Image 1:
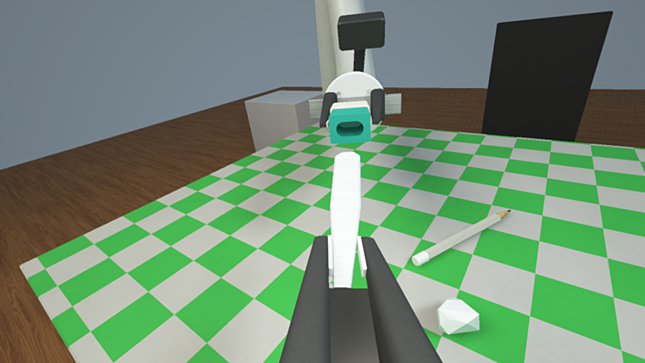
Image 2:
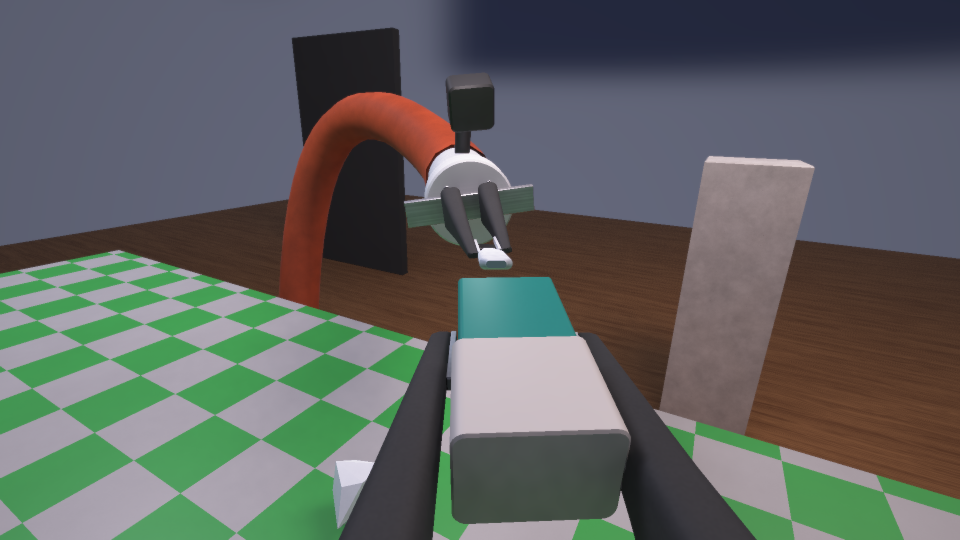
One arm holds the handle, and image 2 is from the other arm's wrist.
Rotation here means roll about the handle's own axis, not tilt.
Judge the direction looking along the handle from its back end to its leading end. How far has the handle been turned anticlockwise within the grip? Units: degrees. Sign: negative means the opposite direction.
+9
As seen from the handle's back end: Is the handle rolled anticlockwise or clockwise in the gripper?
Anticlockwise
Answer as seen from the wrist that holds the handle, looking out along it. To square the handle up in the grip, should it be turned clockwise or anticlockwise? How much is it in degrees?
Clockwise, 9°
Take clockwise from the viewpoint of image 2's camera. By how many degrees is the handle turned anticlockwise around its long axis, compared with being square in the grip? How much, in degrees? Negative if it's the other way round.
-9
